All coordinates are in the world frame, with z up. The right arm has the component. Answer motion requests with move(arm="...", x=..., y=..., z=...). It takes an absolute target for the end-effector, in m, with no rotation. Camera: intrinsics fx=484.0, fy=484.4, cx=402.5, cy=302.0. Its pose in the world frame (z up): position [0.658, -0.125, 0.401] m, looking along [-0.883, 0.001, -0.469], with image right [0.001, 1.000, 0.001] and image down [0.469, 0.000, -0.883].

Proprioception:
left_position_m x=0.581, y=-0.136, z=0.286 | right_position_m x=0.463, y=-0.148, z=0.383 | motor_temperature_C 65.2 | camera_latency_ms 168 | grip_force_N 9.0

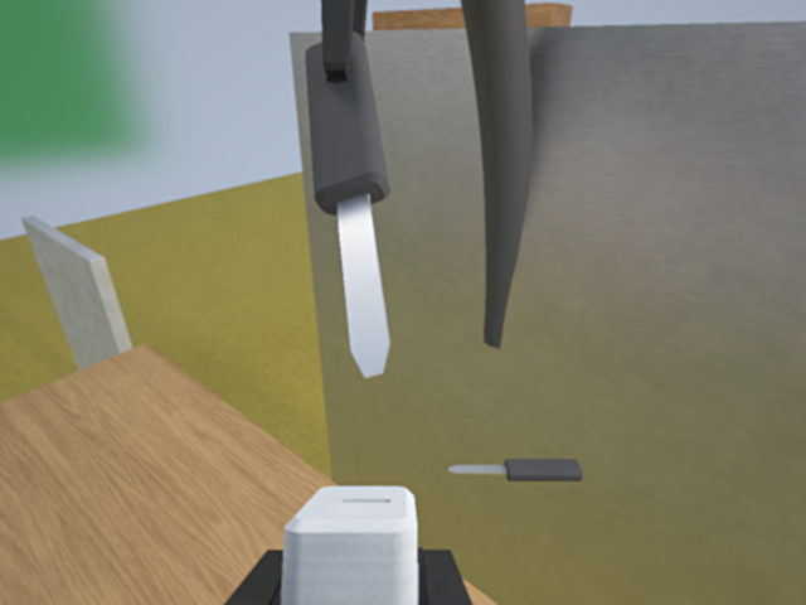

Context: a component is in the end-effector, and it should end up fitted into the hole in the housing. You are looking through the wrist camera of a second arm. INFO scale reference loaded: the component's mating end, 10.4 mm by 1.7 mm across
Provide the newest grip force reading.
9.0 N
